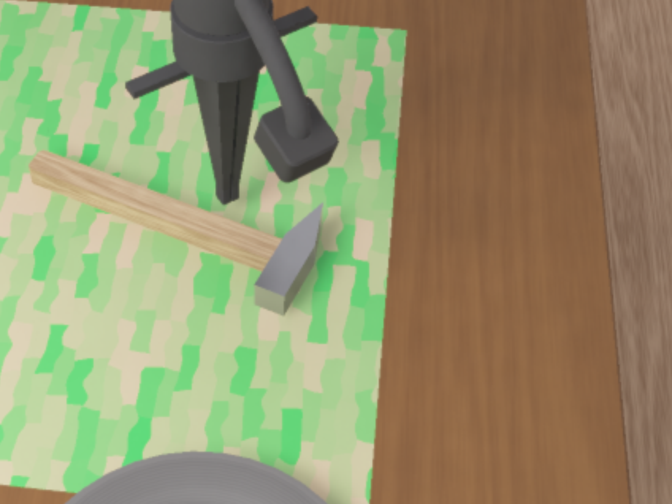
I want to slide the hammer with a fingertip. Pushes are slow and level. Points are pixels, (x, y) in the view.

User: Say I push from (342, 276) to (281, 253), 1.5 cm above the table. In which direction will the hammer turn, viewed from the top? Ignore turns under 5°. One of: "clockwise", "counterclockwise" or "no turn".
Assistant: no turn
